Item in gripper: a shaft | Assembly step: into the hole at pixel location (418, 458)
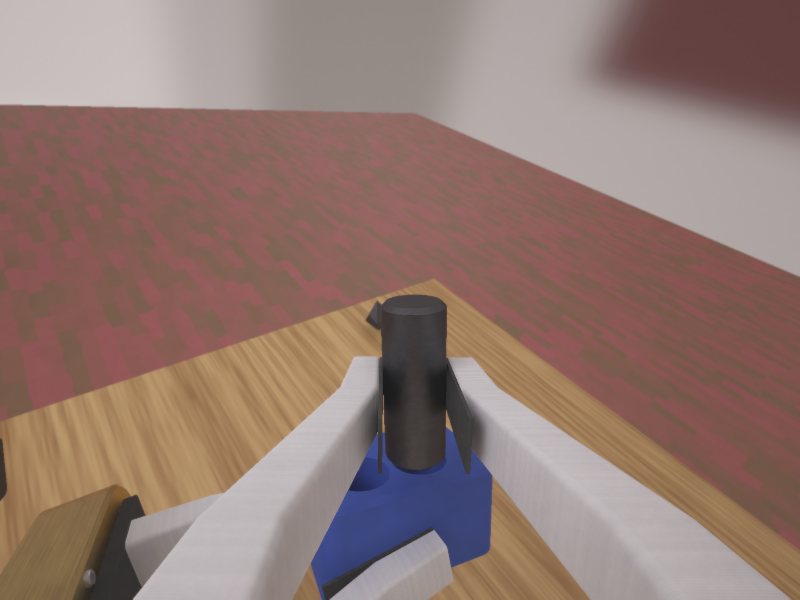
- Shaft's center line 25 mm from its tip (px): [414, 381]
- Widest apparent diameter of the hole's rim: 55 px
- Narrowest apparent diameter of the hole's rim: 30 px
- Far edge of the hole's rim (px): [418, 444]
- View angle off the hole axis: 60°
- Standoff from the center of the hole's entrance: 10.5 mm
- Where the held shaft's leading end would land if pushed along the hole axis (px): [415, 483]
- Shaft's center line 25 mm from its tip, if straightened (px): [415, 379]
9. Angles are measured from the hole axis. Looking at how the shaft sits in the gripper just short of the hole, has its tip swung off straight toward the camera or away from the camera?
Its tip has swung 5° away from the camera.
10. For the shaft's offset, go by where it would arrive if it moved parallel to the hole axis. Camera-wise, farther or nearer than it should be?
Nearer
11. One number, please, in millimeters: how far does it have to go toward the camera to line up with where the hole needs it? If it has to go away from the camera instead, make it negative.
-15.1 mm
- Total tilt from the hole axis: 5°
